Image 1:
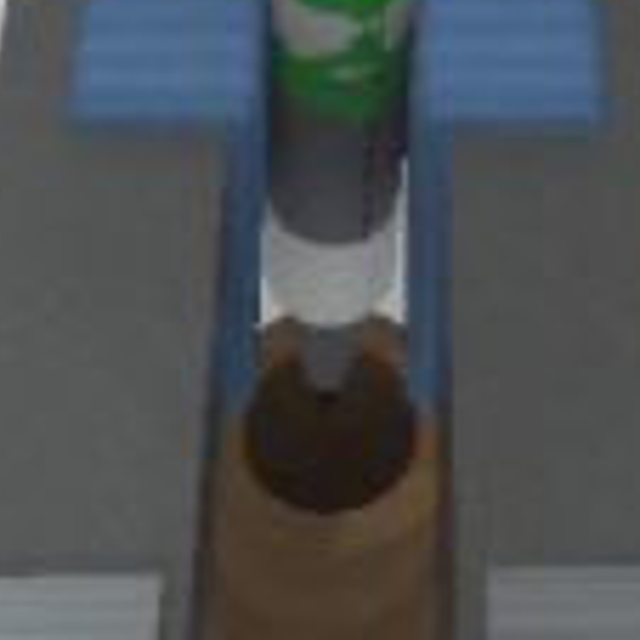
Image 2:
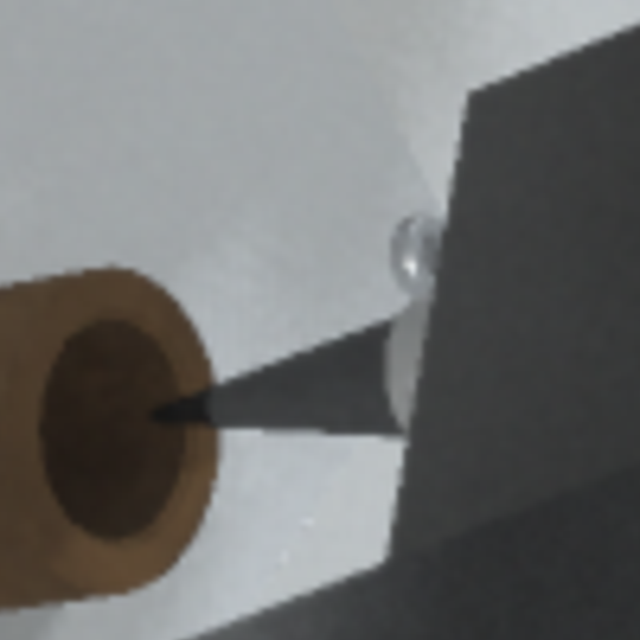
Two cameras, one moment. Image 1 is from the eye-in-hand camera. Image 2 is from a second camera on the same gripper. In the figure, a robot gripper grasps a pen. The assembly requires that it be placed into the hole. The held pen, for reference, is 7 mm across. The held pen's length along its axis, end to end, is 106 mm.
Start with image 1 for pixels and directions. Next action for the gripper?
It's lined up and straight, so guide it straight in.
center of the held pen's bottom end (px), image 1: [323, 407]
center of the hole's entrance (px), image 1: [330, 424]
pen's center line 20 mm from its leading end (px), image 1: [332, 228]
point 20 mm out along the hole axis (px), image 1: [337, 248]
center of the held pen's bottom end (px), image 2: [154, 415]
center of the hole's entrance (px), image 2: [122, 427]
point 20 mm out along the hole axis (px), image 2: [465, 370]
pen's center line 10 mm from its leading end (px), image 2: [324, 388]
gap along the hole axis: 2.3 mm
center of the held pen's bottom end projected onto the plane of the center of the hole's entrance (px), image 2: [116, 422]
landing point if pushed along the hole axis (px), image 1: [323, 426]
